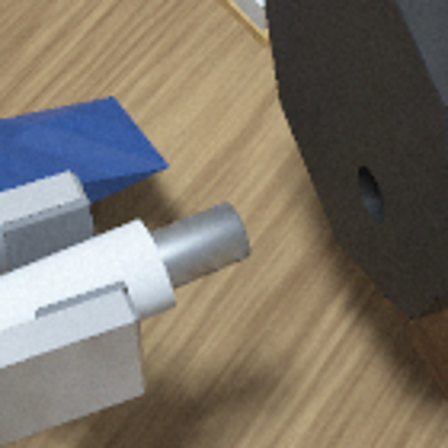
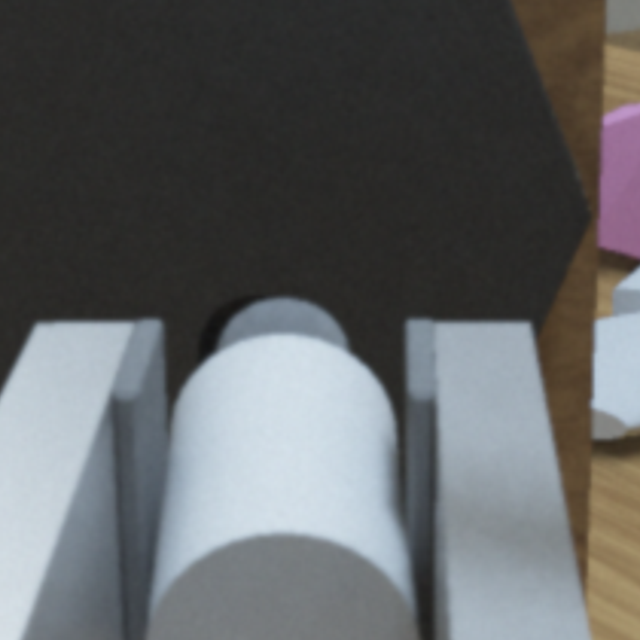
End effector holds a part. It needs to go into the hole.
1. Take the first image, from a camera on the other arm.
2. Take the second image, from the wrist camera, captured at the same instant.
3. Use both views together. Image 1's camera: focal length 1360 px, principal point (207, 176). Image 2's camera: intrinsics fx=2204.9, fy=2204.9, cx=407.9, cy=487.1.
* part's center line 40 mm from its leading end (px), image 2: (283, 593)
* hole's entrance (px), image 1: (371, 195)
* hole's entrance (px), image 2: (258, 353)
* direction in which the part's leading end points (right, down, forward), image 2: [-0.05, -0.43, 0.90]
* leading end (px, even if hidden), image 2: (283, 359)
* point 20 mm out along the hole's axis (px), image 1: (273, 228)
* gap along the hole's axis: 28 mm
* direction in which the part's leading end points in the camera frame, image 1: [0.91, -0.37, 0.19]
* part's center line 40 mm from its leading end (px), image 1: (26, 318)
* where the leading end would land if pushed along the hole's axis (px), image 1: (383, 179)
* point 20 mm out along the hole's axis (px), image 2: (245, 426)
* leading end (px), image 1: (238, 228)
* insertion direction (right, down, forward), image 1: [0.93, -0.30, 0.22]
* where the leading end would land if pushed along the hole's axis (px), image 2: (297, 262)

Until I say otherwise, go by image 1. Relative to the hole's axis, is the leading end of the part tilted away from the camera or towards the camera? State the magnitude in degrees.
towards, 2°

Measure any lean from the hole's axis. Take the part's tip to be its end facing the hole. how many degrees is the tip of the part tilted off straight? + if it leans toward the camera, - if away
+2°

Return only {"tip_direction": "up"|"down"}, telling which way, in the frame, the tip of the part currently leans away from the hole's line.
{"tip_direction": "up"}

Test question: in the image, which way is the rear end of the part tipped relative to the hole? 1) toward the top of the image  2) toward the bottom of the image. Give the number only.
2

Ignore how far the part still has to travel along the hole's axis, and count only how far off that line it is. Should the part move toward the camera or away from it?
away

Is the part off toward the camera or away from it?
toward
